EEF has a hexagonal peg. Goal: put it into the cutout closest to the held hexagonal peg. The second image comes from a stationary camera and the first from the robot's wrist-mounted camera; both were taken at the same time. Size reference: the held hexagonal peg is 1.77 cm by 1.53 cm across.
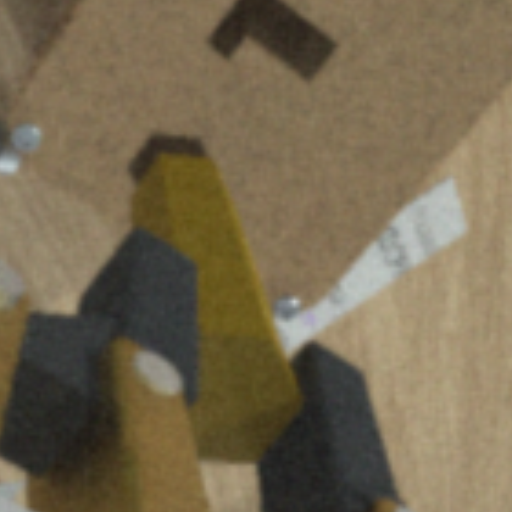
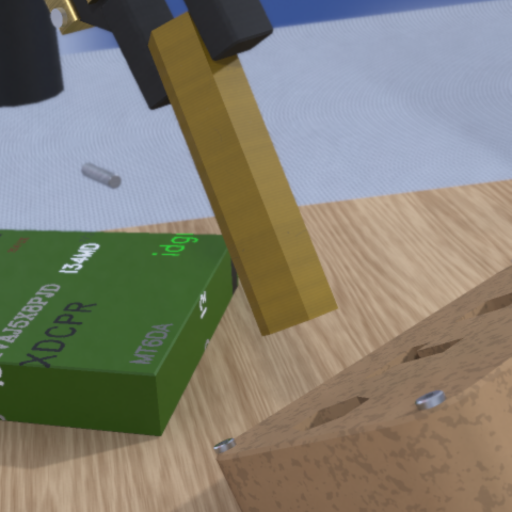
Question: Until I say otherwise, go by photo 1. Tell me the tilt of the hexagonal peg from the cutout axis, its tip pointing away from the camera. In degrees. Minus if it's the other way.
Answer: 4.2
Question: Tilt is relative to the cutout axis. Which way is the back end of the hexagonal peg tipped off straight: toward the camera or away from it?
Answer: The back end is tipped toward the camera.
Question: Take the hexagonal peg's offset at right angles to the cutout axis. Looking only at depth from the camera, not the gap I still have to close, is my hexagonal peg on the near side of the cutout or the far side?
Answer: It's on the near side.
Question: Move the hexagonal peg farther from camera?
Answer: Yes
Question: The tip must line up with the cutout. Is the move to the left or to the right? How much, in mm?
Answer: 1.9 mm left
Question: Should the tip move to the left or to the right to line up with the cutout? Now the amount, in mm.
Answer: 1.9 mm left
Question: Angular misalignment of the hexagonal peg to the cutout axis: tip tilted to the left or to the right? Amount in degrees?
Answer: 3.6° left
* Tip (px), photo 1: [182, 200]
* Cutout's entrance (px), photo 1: [172, 175]
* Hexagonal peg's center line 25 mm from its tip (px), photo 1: [193, 253]
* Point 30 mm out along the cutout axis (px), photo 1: [170, 242]
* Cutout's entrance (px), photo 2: [330, 413]
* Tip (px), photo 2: [299, 322]
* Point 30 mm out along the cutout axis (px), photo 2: [267, 284]
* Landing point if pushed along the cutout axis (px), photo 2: [340, 406]
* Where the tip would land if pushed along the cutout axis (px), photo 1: [183, 160]
